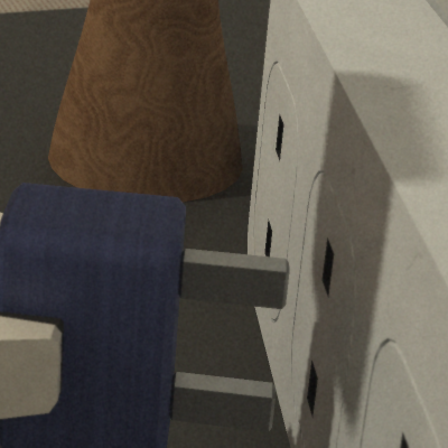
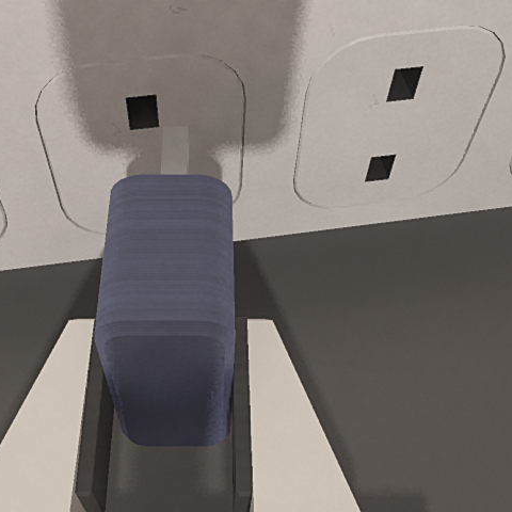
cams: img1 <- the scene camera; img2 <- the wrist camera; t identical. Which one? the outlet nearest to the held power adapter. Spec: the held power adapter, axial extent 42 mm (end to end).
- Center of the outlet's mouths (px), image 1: (319, 329)
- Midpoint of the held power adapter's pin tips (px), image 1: (280, 347)
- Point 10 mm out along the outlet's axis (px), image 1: (254, 327)
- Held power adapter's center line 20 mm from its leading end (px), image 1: (147, 332)
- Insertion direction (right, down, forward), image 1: [1.00, 0.03, 0.00]
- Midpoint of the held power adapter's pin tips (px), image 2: (179, 181)
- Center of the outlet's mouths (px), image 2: (147, 157)
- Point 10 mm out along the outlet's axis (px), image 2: (153, 197)
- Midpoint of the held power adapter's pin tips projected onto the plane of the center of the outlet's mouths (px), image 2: (174, 154)
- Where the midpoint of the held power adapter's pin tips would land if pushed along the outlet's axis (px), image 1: (325, 348)
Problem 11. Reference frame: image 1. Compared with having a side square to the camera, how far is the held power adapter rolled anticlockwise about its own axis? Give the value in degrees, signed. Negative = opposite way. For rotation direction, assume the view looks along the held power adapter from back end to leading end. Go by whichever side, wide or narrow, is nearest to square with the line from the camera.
-33.1
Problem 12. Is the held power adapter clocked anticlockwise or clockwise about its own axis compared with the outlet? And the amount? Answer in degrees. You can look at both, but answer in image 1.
0.0°
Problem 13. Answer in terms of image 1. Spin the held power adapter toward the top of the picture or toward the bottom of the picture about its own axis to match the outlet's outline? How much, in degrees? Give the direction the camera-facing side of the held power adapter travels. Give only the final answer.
0.0°
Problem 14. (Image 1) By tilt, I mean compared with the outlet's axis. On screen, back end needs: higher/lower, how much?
Lower, 4.7°
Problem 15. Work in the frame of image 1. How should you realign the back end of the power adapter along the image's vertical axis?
Tilt it down
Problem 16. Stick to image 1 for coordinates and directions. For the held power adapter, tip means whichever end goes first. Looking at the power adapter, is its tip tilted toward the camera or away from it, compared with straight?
toward
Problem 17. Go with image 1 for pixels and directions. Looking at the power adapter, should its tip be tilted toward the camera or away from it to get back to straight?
away
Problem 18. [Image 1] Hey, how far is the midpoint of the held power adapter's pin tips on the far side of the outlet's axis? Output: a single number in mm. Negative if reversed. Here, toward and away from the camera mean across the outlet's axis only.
-4.1
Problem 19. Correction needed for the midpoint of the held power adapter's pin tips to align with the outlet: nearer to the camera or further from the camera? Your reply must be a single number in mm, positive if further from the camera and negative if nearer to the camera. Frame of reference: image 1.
4.1
